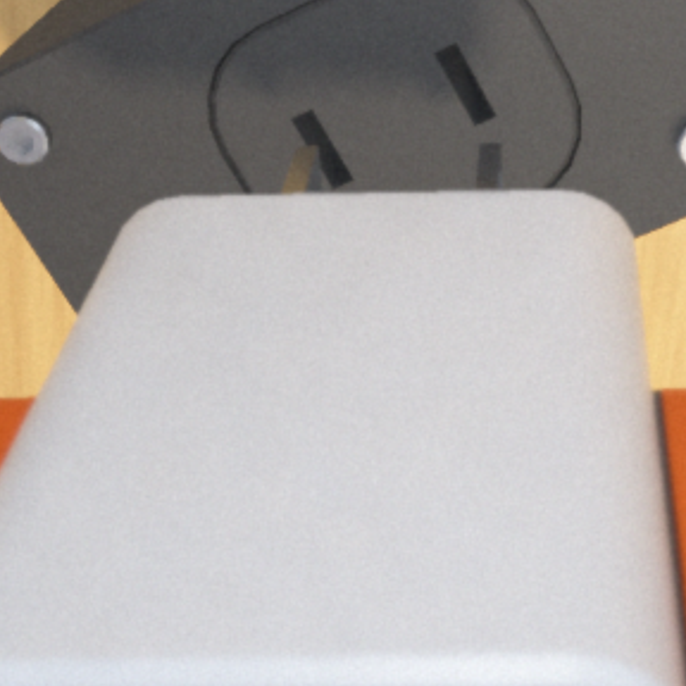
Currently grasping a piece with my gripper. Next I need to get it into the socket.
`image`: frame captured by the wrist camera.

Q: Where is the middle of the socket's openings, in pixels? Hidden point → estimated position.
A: (393, 117)

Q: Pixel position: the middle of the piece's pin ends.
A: (401, 181)

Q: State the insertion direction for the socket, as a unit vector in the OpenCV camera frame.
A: [0.07, -0.33, 0.94]

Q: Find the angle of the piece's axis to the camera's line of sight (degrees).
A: 30

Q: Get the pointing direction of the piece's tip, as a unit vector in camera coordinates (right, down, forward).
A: [0.01, -0.38, 0.93]

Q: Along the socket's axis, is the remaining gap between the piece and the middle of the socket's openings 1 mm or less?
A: no

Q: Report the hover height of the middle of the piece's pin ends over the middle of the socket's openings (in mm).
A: 10.8

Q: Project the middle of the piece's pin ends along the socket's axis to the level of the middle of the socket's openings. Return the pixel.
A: (422, 119)

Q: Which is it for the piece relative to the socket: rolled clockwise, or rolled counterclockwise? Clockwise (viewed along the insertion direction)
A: clockwise

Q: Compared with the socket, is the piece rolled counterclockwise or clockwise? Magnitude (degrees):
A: 26 deg clockwise

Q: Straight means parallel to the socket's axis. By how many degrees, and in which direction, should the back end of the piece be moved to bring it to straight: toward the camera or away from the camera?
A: 2°, toward the camera

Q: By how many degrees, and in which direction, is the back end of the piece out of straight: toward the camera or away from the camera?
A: 2°, away from the camera

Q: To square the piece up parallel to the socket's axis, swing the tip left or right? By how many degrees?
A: 4 deg right

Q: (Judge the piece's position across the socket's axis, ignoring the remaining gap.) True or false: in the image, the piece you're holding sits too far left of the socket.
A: False

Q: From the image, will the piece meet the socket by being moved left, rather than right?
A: Yes

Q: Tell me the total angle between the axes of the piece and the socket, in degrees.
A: 4
